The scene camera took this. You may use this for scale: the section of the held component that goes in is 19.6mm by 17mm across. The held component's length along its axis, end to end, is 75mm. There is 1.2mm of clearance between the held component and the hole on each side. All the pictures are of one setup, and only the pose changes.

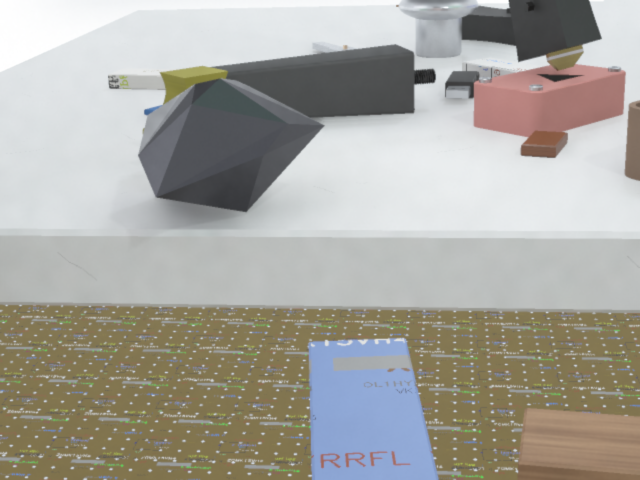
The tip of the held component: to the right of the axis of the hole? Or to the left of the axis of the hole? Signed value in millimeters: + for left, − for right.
-2.1
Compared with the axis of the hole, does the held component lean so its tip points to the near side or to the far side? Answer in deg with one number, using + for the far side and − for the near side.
-10

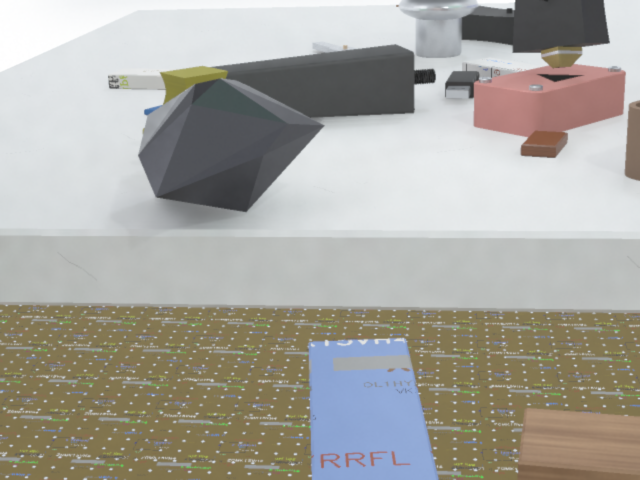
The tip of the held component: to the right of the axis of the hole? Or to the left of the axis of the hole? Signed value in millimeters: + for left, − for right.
-1.1
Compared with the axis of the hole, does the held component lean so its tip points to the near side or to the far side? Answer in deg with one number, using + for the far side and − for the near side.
-13

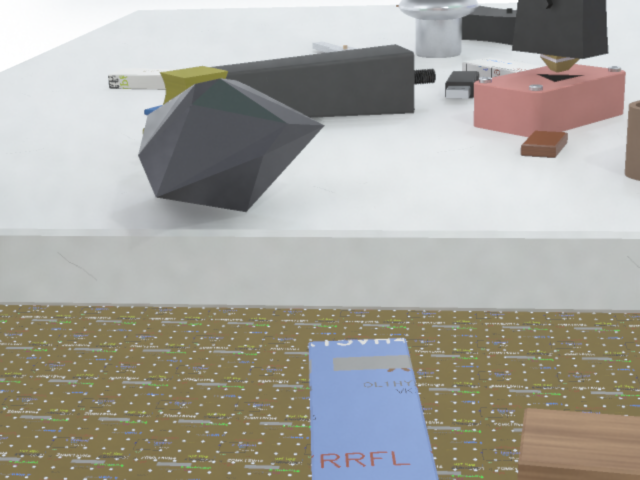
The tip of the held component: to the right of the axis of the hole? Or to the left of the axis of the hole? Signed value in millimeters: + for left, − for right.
0.0
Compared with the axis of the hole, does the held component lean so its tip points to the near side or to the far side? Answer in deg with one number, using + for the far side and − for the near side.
0

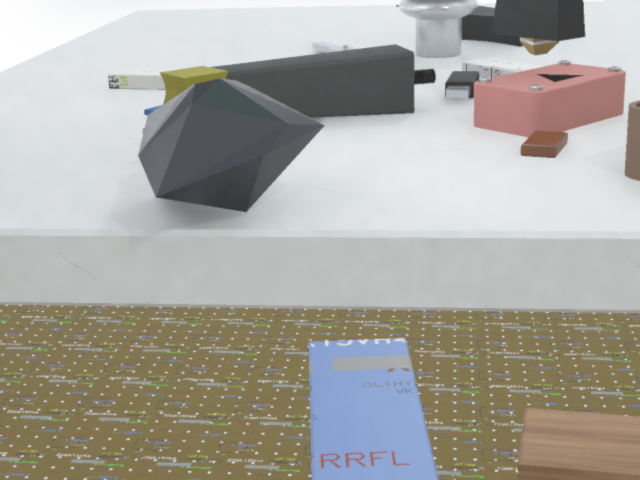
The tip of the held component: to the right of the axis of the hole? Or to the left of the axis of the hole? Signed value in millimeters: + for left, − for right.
+10.6
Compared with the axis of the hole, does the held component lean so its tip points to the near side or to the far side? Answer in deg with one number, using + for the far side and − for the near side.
-1

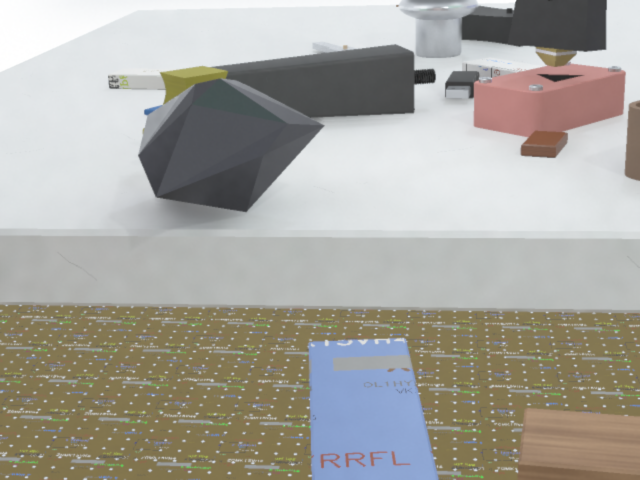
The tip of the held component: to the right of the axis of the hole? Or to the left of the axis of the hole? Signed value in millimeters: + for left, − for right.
+1.9
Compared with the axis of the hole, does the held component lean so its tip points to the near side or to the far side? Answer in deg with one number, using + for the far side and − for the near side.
-4

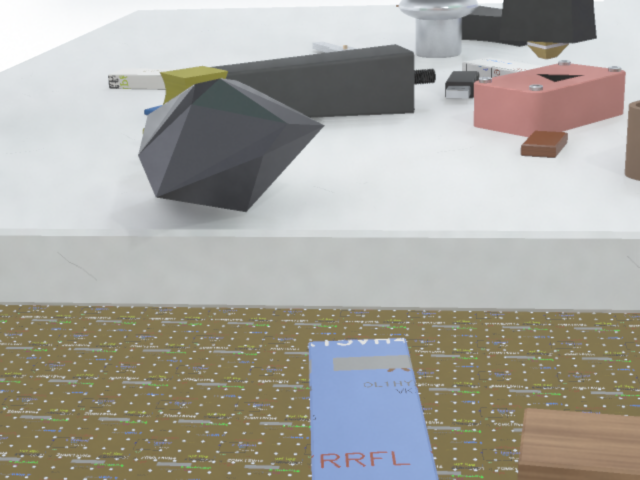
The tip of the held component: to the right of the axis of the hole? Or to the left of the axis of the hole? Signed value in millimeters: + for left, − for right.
+5.6
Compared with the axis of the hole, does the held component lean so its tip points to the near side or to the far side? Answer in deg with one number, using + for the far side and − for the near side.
-2
